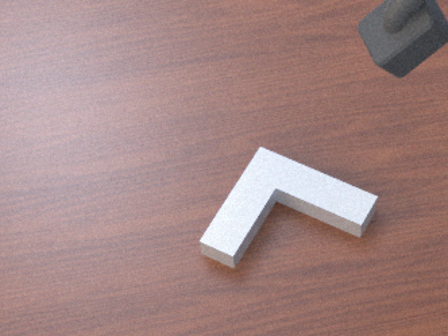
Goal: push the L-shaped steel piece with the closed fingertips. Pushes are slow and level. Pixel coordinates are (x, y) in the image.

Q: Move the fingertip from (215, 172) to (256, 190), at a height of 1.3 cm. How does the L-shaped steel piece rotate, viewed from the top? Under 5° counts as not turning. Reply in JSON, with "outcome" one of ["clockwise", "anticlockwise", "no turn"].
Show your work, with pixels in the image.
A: In the image, it goes mostly right.
The center of mass is at (281, 203).
The push's line passes through the center of mass.
Pushing right, through the center of mass, slides it with almost no turn.
Answer: {"outcome": "no turn"}
